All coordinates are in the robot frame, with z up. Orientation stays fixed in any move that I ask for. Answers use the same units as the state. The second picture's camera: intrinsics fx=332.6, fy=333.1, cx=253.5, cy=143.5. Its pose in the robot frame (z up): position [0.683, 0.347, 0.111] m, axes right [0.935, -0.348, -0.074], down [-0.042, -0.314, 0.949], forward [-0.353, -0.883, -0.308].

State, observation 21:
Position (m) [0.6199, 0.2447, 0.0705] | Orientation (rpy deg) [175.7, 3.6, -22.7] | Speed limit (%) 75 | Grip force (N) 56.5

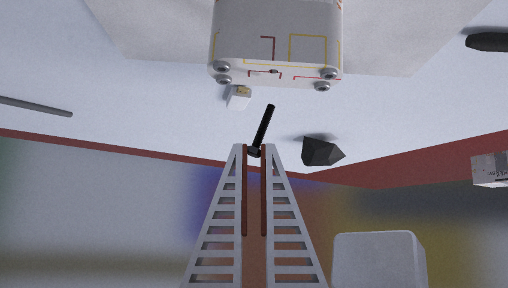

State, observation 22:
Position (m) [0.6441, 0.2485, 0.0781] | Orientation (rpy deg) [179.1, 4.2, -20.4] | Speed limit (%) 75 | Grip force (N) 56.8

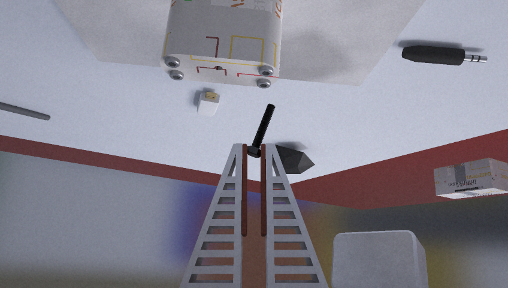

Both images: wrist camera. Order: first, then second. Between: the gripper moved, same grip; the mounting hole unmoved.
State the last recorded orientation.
[179.1, 4.2, -20.4]
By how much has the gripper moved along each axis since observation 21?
[0.0242, 0.0038, 0.0076]
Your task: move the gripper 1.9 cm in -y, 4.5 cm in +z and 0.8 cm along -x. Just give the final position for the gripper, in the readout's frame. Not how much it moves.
[0.6361, 0.2295, 0.1231]
